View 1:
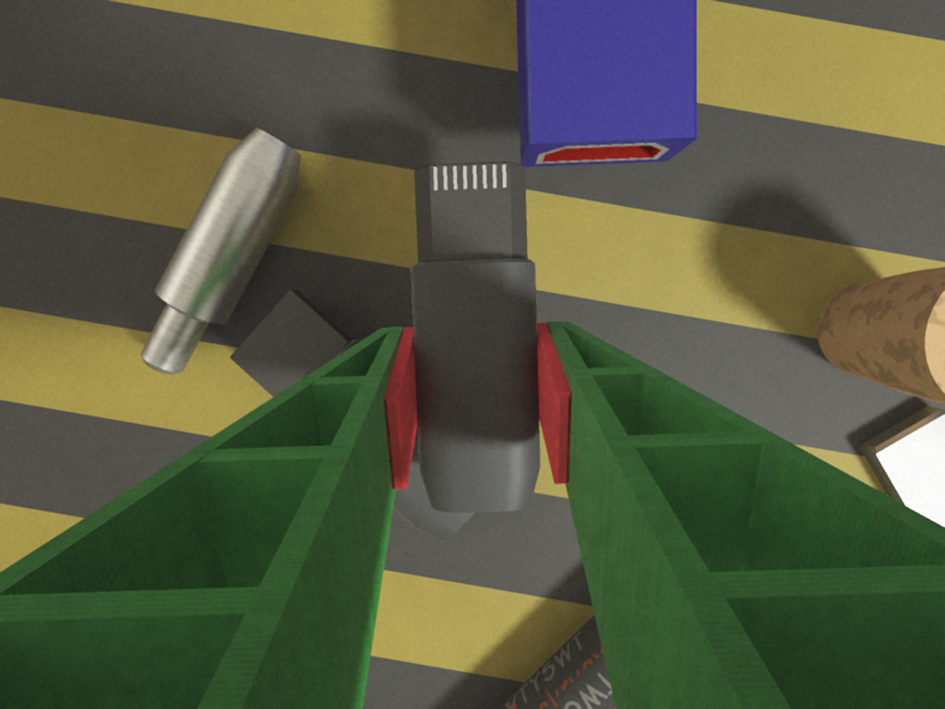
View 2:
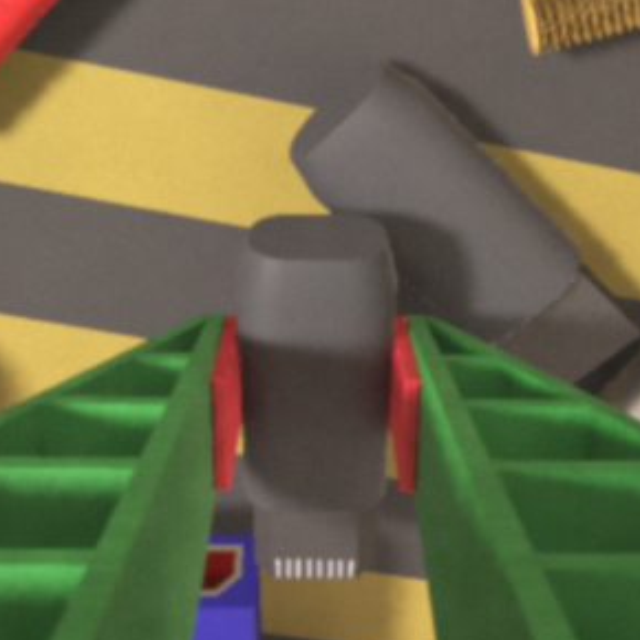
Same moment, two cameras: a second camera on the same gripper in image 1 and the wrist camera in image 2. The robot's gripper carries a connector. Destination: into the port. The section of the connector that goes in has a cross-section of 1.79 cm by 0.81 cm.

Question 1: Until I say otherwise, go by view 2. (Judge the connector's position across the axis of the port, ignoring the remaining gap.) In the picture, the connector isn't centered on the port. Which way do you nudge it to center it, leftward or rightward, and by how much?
Leftward, 21 mm
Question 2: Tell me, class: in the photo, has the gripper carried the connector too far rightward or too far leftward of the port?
It has carried it too far rightward.
